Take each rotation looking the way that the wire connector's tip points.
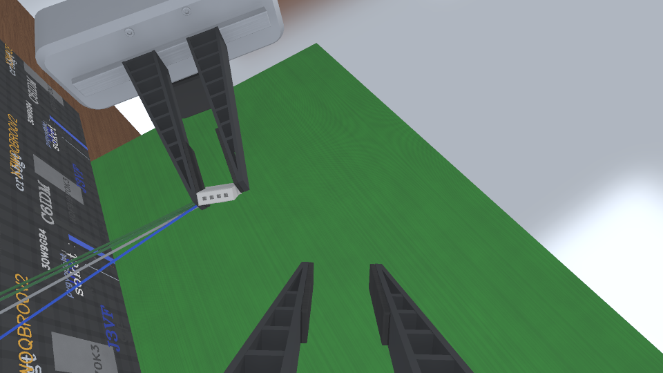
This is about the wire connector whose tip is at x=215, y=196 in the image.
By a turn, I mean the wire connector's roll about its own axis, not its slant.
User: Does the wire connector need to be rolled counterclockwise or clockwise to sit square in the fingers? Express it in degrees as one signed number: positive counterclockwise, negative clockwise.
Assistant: -15
